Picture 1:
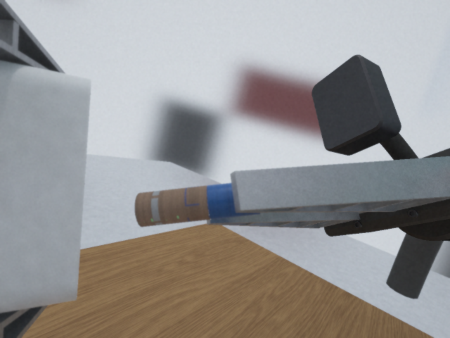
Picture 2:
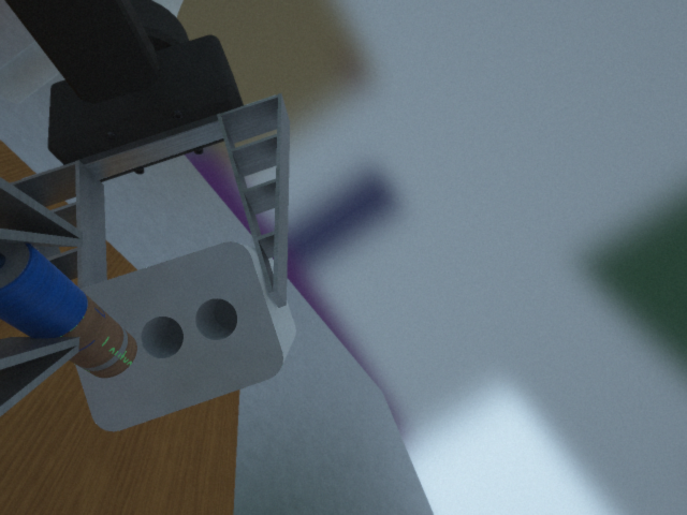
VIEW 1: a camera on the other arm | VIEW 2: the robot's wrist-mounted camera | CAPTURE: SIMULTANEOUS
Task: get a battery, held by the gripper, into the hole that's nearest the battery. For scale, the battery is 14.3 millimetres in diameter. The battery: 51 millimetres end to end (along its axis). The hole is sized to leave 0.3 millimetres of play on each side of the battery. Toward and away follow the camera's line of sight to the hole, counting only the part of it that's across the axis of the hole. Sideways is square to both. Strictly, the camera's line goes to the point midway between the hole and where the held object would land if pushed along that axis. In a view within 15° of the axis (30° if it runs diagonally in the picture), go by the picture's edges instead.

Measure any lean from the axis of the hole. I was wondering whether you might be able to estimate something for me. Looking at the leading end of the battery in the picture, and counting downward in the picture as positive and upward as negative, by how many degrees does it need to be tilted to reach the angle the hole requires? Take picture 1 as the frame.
-6°
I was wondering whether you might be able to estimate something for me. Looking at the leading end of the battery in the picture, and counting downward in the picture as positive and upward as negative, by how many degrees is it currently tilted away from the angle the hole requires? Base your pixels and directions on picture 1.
+6°
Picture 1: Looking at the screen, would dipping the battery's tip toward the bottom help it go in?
No
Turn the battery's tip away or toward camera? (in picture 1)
toward
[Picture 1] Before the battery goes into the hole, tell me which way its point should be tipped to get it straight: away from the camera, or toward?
Toward
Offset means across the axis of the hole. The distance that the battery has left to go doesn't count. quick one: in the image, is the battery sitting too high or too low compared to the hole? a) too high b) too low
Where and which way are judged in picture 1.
b
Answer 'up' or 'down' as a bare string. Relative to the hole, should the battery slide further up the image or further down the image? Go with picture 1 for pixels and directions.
up
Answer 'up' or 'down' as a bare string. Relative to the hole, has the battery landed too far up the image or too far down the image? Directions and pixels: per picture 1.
down
